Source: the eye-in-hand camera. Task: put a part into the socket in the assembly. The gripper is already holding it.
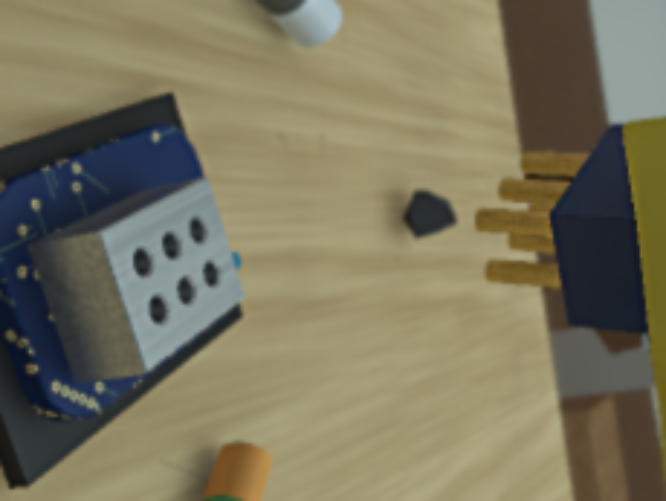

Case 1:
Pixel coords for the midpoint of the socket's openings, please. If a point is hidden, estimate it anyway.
[179, 268]

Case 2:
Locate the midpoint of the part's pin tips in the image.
[507, 214]

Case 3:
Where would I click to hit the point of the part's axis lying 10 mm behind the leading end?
[574, 219]

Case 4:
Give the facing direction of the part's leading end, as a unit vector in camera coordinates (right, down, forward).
[-0.92, -0.05, 0.38]

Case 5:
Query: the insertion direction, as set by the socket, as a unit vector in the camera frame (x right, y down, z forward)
[-0.95, 0.17, 0.27]

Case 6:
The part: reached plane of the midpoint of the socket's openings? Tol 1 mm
no

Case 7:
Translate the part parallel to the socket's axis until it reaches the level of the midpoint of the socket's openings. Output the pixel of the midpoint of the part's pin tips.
[144, 275]

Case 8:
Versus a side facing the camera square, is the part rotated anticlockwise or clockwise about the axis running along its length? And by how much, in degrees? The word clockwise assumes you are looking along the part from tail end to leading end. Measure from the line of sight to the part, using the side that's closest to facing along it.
anticlockwise, 32°

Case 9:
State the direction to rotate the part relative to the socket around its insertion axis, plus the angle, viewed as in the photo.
clockwise, 13°

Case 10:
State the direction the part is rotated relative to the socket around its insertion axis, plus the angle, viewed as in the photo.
counterclockwise, 13°

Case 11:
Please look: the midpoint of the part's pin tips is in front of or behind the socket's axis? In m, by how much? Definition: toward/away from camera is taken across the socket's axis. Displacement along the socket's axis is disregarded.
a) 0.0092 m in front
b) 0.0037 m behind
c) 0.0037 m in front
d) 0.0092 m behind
a

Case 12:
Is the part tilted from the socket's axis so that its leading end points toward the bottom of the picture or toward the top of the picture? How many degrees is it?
up, 12°

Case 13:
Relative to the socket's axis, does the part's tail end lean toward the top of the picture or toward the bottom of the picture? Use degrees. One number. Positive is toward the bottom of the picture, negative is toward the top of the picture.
12

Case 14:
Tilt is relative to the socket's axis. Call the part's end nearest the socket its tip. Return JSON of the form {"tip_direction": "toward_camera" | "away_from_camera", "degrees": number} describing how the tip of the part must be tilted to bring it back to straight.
{"tip_direction": "toward_camera", "degrees": 7}

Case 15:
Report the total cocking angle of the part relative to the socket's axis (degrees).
14°
